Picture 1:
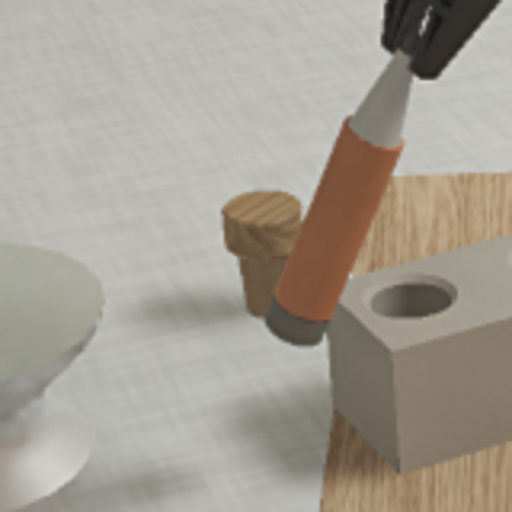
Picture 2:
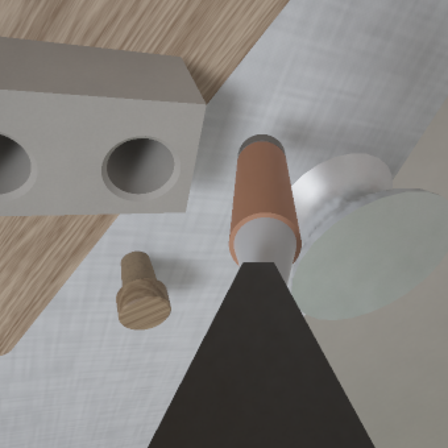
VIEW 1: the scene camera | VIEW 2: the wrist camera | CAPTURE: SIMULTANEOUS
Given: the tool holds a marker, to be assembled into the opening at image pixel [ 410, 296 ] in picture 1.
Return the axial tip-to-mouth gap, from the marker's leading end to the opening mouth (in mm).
5.5 mm
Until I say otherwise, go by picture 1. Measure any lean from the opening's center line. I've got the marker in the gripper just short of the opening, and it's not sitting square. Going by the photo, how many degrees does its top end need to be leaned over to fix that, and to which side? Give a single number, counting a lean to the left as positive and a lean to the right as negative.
24°
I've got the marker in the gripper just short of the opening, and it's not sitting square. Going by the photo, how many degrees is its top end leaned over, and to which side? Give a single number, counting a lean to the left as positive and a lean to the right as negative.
-24°
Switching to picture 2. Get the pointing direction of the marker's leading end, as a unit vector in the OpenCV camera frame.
[0.04, -0.47, 0.88]
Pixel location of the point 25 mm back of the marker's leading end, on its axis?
(262, 182)
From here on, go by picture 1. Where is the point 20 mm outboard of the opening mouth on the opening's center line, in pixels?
(406, 235)
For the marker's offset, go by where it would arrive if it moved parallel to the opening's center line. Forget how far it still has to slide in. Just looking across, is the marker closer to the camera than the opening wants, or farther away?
closer
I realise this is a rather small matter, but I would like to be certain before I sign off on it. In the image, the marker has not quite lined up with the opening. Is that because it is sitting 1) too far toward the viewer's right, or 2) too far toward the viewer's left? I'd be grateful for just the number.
2
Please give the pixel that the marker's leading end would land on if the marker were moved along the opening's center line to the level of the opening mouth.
(293, 348)
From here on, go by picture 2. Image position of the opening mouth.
(142, 170)
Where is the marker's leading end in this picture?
(261, 156)
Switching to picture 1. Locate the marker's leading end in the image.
(292, 331)
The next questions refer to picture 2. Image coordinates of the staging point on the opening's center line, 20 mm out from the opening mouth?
(151, 204)
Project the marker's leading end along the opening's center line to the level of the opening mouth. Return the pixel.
(256, 148)
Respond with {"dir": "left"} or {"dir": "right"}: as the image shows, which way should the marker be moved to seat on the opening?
{"dir": "left"}
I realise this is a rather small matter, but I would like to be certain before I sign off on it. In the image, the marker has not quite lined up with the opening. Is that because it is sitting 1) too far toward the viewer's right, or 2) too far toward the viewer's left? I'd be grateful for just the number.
1
